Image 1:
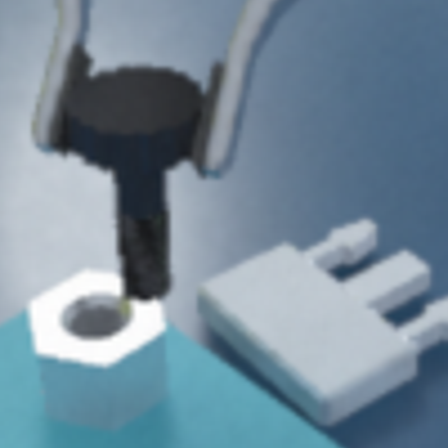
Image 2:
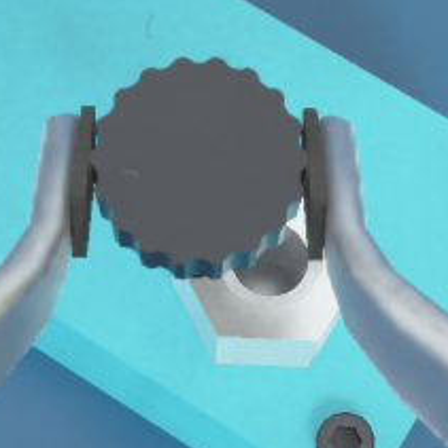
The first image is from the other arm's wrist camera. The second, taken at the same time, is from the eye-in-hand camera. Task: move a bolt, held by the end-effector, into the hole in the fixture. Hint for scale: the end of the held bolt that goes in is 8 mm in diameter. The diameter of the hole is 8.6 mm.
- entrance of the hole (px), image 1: (96, 316)
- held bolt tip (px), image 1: (146, 289)
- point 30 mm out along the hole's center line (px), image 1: (78, 155)
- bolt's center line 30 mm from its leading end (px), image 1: (137, 117)
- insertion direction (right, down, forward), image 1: [0.00, 0.84, 0.55]
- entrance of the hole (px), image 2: (270, 254)
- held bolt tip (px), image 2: (198, 244)
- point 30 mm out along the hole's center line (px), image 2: (288, 169)
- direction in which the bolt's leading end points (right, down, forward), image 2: [-0.01, 0.32, 0.95]
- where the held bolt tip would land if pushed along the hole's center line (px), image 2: (197, 259)
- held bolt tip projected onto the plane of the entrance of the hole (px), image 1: (148, 321)
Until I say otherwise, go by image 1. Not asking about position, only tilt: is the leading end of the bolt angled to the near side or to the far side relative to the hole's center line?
near side
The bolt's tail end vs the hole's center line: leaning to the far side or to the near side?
far side
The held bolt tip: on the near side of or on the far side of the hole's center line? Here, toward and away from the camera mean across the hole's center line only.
near side
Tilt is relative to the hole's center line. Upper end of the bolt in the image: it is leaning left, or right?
right
